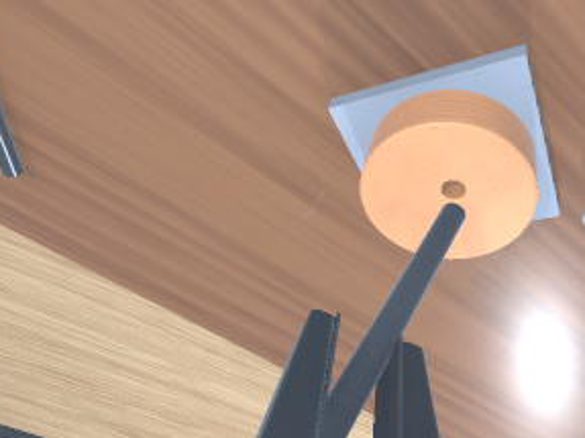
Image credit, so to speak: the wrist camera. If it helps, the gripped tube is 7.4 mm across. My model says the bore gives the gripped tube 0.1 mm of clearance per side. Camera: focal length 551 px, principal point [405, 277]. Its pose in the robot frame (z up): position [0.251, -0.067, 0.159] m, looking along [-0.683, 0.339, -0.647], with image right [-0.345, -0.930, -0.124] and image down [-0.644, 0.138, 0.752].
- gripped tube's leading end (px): [453, 213]
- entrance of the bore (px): [453, 190]
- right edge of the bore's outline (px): [465, 191]
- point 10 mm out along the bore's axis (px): [450, 212]
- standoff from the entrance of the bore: 12 mm
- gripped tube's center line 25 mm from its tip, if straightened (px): [447, 278]
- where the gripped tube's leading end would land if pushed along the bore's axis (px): [456, 187]
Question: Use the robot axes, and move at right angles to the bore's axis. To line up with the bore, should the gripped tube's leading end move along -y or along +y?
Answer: +y
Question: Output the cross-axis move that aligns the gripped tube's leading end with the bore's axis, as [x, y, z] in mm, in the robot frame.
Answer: [-0.7, 1.1, 0.0]
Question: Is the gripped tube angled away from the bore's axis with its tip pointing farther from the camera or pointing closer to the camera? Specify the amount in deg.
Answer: 7.3° farther
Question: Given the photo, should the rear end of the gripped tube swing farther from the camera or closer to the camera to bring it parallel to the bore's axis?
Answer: farther
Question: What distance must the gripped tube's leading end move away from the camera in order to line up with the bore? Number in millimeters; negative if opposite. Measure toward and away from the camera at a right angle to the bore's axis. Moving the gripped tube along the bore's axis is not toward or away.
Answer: 1
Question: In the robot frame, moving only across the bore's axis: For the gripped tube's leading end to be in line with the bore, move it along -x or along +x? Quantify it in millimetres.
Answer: 1 mm -x
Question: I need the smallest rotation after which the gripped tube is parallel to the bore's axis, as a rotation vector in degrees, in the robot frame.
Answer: [11, -12, 0]
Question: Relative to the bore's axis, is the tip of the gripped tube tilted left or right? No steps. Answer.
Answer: right
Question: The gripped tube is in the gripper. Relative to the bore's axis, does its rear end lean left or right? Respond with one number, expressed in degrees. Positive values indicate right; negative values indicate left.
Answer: -14.6
